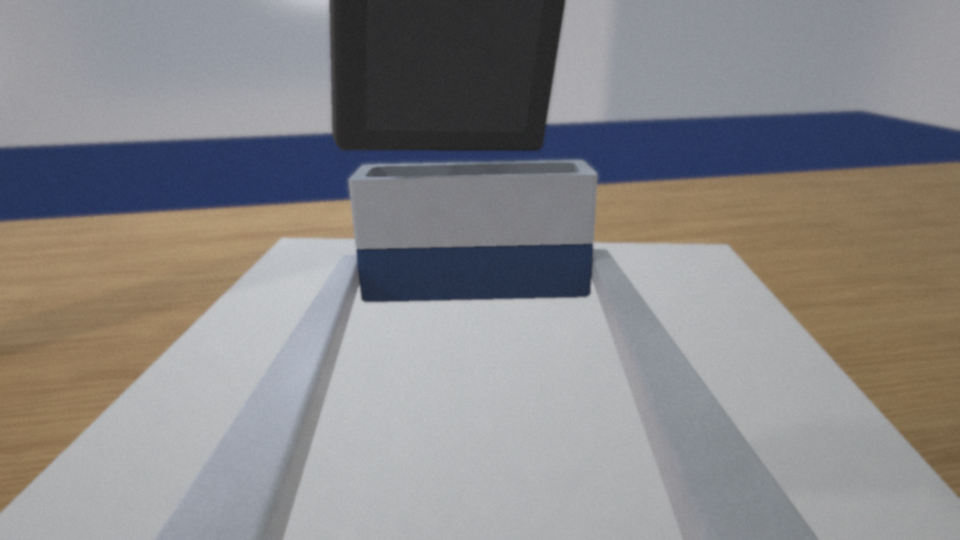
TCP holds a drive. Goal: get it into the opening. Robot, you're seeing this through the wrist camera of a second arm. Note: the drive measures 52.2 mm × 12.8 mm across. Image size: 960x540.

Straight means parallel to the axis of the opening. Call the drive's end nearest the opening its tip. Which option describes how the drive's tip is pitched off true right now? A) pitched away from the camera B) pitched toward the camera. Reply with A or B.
A
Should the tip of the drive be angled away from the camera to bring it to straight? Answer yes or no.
no
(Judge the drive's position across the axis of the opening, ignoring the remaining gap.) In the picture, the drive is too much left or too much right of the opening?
Too much left
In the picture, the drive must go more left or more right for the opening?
More right
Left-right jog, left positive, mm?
-8.0 mm
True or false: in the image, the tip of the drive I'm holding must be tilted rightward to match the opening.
True
